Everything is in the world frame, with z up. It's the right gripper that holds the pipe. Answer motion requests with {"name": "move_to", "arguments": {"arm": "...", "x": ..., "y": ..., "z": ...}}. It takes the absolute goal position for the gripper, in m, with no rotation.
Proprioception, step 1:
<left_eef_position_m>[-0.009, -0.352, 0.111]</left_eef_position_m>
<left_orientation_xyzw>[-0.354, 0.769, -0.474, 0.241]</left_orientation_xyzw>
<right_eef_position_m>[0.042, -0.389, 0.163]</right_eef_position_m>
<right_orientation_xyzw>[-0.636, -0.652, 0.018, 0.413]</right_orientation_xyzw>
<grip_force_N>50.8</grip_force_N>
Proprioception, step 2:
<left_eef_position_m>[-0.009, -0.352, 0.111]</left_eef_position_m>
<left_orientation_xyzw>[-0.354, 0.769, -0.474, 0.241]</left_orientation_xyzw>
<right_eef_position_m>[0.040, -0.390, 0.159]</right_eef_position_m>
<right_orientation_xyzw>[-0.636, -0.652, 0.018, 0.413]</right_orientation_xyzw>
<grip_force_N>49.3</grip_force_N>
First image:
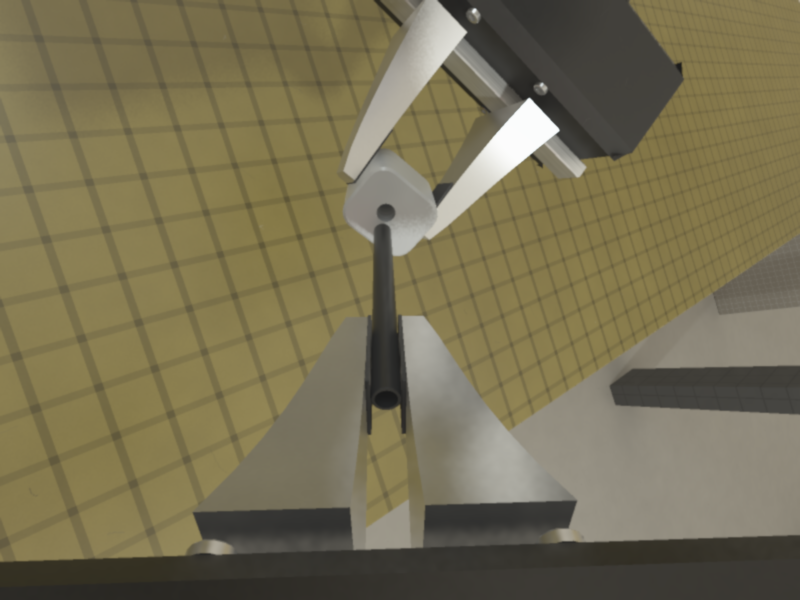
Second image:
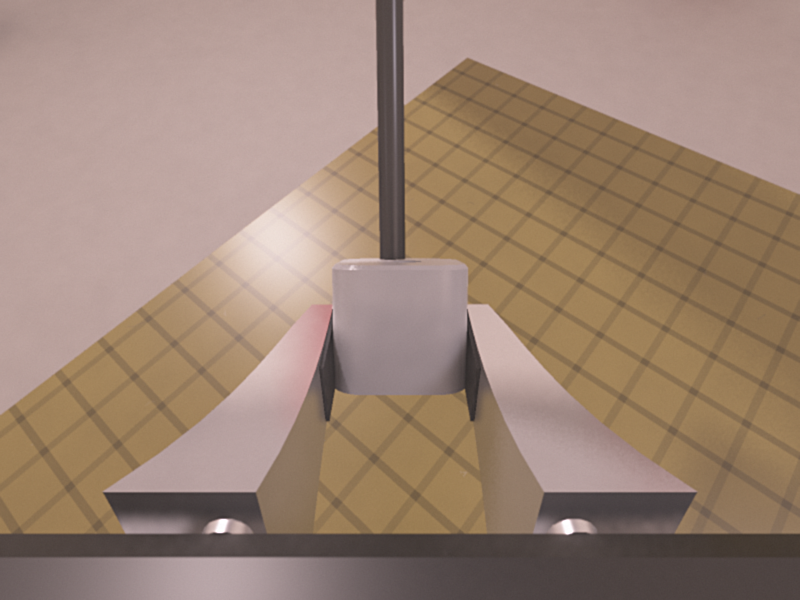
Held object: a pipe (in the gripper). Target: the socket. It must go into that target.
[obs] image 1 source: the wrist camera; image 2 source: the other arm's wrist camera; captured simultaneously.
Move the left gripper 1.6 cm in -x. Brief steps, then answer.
Now at [-0.009, -0.352, 0.111]
Move by [-0.016, 0.000, 0.000]
x: -0.009 - 0.016 = -0.025
y: -0.352 + 0.000 = -0.352
z: 0.111 + 0.000 = 0.111
=> {"name": "move_to", "arguments": {"arm": "left", "x": -0.025, "y": -0.352, "z": 0.111}}
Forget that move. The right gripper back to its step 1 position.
{"name": "move_to", "arguments": {"arm": "right", "x": 0.042, "y": -0.389, "z": 0.163}}
